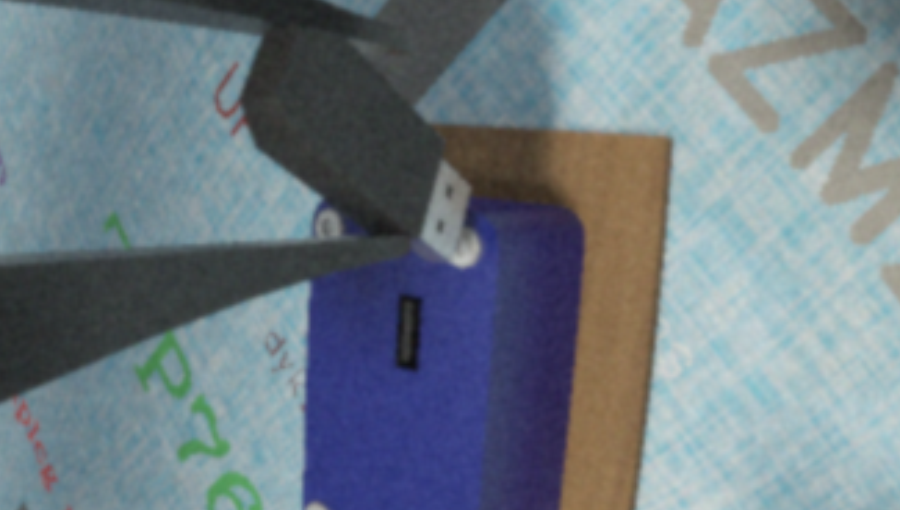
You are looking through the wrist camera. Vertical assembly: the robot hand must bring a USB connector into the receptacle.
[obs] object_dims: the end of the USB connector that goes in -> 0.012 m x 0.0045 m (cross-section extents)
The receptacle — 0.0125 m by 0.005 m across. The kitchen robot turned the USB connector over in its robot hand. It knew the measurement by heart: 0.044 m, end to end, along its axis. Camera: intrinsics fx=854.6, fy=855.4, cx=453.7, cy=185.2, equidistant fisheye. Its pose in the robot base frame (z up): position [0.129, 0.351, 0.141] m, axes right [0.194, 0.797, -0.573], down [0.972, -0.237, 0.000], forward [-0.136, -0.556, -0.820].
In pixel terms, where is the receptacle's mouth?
x=408, y=333

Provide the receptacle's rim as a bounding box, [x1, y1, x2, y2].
[394, 292, 423, 373]

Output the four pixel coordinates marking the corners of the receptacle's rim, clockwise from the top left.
x=398, y=292, x=423, y=297, x=418, y=373, x=394, y=367

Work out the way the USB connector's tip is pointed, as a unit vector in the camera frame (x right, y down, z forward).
[0.44, 0.43, 0.79]

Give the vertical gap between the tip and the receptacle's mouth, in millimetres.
5.1

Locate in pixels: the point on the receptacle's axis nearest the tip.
x=388, y=337

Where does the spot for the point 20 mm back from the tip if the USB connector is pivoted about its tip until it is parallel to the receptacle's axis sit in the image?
x=358, y=229

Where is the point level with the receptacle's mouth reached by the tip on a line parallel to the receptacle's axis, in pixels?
x=468, y=222

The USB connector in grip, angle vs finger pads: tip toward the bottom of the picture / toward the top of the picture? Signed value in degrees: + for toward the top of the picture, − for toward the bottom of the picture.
-25.5

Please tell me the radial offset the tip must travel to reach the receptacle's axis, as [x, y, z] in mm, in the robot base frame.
[14.8, -15.6, 0.0]

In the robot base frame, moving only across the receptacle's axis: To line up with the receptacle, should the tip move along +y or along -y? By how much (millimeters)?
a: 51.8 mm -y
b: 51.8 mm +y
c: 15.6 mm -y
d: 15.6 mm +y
c

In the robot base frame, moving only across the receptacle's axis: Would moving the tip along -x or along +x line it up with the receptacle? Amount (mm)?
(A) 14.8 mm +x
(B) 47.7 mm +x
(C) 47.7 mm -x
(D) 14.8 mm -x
A

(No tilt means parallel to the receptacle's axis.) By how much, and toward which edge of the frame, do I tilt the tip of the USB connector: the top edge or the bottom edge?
24.0° toward the top edge

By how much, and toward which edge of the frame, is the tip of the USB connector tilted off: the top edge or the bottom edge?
24.0° toward the bottom edge

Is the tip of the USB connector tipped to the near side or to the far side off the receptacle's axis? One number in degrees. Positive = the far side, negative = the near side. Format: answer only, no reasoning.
10.6

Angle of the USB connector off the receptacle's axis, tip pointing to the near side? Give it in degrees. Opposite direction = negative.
-10.6

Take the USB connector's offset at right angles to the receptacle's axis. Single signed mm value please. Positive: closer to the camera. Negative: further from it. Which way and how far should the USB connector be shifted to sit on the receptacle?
-14.8

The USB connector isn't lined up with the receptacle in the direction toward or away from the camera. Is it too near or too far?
Too near

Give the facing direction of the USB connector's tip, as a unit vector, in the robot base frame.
[0.40, -0.19, -0.90]

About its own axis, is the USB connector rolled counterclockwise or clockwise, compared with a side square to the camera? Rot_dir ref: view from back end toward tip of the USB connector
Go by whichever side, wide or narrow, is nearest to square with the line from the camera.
counterclockwise

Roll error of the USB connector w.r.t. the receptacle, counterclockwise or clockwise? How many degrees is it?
4.6° counterclockwise

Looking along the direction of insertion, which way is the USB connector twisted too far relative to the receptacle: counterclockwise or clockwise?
counterclockwise

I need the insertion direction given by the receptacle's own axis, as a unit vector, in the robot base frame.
[0.00, 0.00, -1.00]
